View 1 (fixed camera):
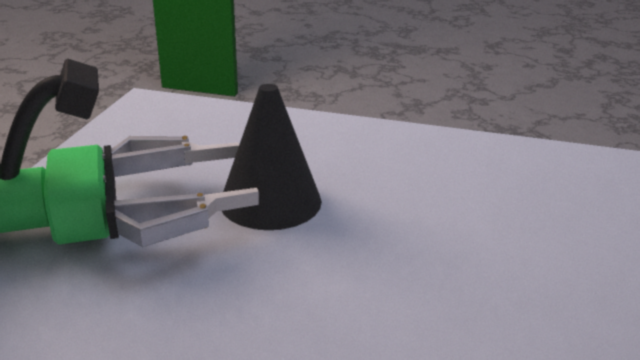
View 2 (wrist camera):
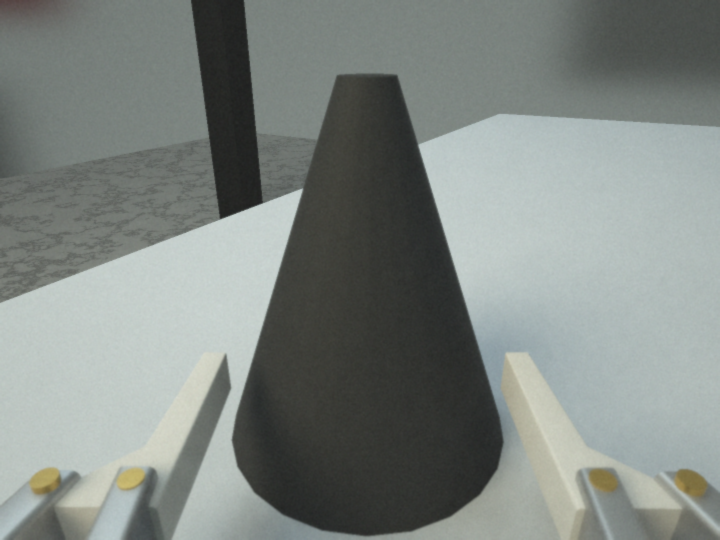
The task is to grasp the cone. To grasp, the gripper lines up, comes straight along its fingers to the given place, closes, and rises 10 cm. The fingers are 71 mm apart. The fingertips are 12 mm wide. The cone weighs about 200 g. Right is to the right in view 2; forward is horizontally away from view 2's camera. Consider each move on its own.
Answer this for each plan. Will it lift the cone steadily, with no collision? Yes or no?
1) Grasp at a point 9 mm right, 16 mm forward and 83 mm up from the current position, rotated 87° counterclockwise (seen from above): No
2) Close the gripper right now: No
